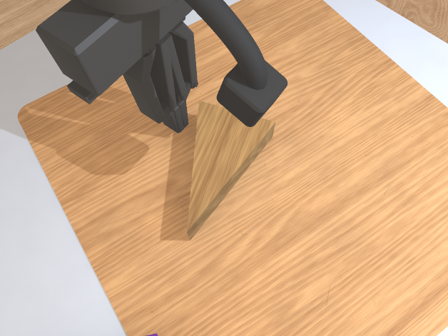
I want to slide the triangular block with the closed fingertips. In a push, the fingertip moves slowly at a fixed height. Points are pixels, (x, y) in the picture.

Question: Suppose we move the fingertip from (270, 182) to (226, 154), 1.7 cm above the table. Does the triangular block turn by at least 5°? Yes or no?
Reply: No

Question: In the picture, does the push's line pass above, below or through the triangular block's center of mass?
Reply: Through it

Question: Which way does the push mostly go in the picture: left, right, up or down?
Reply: left
